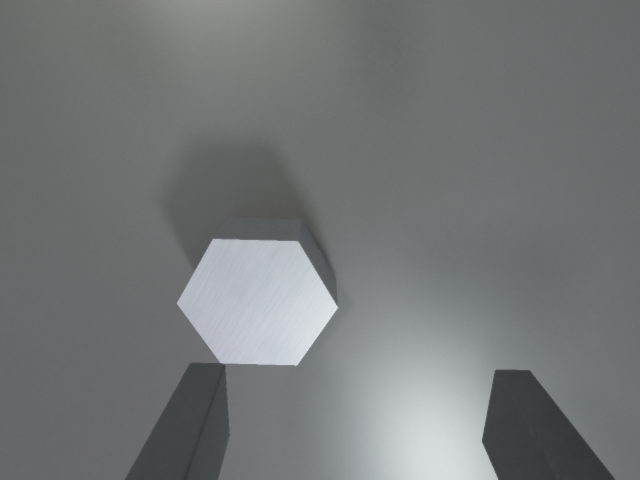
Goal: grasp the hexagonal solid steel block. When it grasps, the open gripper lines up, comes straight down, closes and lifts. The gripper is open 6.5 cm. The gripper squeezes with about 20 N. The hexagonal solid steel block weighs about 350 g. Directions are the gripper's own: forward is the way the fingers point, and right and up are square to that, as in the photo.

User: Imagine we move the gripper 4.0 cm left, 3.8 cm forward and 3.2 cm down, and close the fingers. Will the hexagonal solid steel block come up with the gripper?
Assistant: No

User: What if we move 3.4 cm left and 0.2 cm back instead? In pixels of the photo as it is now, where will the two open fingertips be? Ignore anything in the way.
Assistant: (88, 403) and (351, 409)

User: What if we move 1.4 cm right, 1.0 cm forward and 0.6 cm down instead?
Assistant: (288, 395) and (523, 400)
